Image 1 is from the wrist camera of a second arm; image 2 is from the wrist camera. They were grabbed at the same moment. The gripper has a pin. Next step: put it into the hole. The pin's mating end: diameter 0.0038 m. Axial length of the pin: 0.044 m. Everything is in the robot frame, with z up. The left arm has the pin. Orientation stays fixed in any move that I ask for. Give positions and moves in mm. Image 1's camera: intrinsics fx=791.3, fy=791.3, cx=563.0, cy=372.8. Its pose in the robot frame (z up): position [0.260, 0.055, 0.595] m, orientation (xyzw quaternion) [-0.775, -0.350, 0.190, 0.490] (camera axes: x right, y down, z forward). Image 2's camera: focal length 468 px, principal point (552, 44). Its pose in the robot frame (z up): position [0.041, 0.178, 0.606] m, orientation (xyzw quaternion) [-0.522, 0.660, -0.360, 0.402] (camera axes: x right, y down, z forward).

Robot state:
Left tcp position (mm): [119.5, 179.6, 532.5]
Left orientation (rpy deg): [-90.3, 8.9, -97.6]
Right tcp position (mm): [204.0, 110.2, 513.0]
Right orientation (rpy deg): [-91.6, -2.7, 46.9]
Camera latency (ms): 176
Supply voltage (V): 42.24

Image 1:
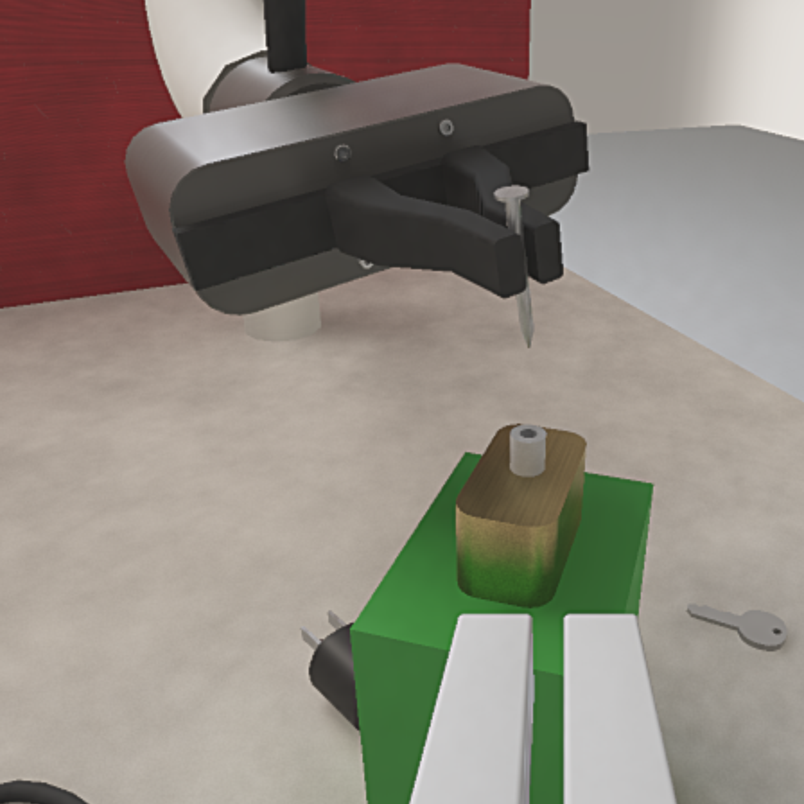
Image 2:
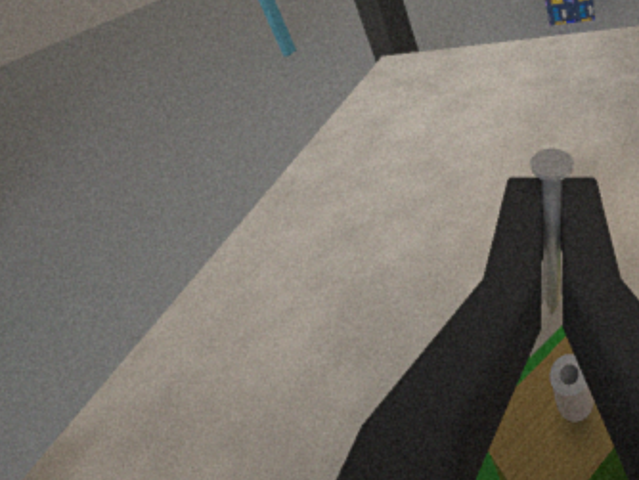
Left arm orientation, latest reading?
[-90.3, 8.9, -97.6]
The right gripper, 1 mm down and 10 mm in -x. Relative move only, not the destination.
[-10.0, 0.0, -1.0]
